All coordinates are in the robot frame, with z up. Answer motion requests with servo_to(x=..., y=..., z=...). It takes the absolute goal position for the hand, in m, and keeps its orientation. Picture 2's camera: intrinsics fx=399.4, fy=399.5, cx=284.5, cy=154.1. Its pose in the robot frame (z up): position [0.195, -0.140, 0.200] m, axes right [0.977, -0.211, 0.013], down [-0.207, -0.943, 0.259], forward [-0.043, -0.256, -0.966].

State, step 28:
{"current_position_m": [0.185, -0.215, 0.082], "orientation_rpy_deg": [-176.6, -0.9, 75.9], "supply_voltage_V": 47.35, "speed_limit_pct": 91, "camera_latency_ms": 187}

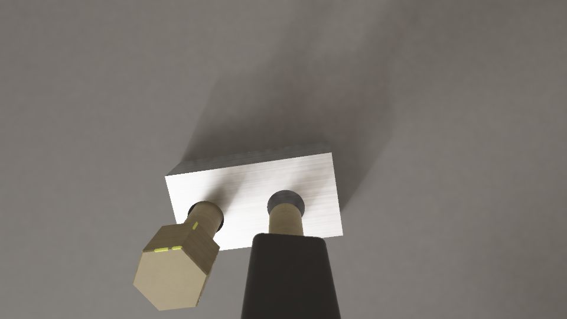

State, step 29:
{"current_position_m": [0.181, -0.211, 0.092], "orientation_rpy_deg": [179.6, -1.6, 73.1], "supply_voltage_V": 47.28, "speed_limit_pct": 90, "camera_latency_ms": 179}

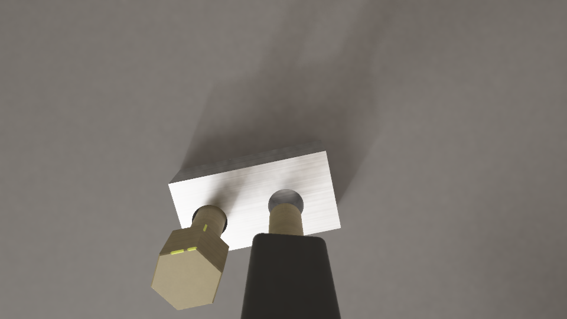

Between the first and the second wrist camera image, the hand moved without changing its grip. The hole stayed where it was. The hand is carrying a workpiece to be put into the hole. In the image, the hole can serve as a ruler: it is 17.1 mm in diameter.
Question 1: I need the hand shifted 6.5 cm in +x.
servo_to(x=0.246, y=-0.211, z=0.092)
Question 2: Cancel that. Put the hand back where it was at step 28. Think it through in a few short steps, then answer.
Now at [0.181, -0.211, 0.092]
Move by [0.004, -0.004, -0.010]
x: 0.181 + 0.004 = 0.185
y: -0.211 - 0.004 = -0.215
z: 0.092 - 0.010 = 0.082
=> servo_to(x=0.185, y=-0.215, z=0.082)
